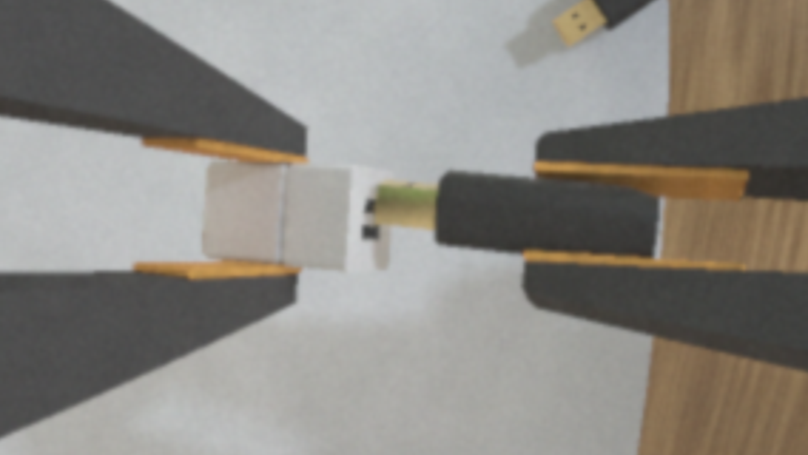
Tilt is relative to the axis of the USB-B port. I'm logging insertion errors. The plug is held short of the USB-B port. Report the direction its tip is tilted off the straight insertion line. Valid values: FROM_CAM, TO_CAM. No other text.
TO_CAM

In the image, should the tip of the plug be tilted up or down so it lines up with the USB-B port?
down

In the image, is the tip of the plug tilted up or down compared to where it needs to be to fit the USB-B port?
up

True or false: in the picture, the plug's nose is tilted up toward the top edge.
True

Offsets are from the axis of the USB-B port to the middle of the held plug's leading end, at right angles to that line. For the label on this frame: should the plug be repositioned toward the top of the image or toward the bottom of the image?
Bottom
